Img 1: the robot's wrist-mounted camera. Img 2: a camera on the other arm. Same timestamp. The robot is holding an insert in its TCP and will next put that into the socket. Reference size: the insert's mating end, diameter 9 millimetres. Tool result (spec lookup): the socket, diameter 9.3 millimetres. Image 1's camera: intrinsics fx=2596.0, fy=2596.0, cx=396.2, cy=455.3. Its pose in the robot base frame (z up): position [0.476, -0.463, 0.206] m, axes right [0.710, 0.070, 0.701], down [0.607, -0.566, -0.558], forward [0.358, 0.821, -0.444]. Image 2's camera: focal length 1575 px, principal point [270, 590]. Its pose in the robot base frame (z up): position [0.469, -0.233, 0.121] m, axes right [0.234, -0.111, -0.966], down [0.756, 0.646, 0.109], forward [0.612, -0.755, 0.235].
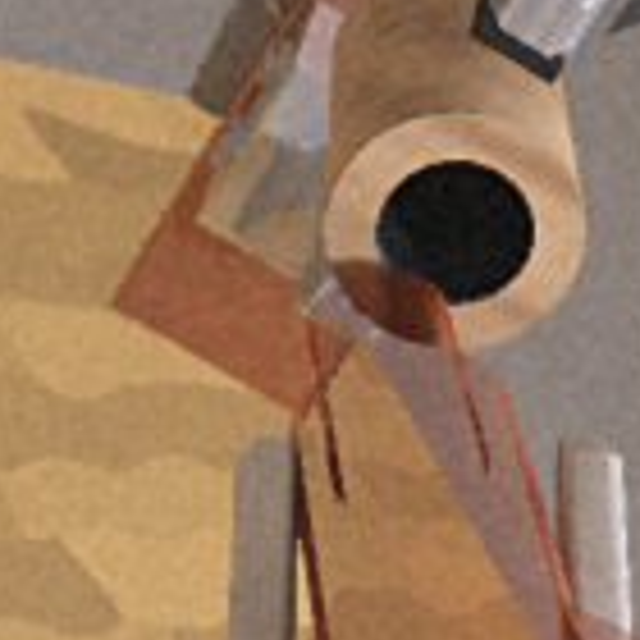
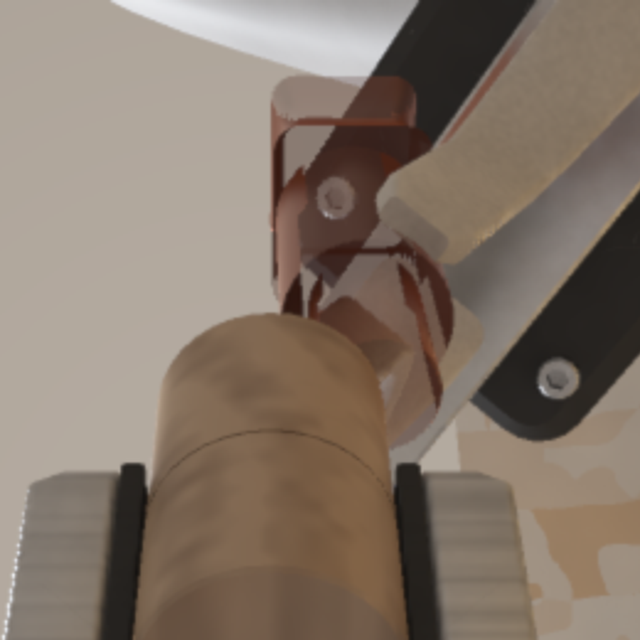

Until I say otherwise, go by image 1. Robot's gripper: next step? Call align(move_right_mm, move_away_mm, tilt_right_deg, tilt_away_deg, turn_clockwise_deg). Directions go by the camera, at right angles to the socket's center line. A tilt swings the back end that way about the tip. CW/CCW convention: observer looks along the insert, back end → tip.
align(4.9, -5.8, -6, -3, 0)

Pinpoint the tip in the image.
[378, 328]

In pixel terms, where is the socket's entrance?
[455, 233]

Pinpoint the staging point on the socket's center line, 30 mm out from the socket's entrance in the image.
[472, 484]

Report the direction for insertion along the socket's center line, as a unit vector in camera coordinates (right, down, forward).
[-0.01, -0.50, 0.87]

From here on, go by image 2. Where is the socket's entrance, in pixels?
[270, 413]

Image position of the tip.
[379, 396]

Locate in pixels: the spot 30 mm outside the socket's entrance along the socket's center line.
[270, 221]

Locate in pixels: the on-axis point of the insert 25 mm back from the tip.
[358, 267]

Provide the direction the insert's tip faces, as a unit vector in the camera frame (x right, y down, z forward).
[0.01, 0.53, -0.84]

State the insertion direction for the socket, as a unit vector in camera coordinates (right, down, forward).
[0.00, 0.63, -0.78]

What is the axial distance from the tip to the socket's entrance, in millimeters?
0.8

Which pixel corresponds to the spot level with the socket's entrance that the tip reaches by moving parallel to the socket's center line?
[379, 402]

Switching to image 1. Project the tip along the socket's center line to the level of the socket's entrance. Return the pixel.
[378, 322]

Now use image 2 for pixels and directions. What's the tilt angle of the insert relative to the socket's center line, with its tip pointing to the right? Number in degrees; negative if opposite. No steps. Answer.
1
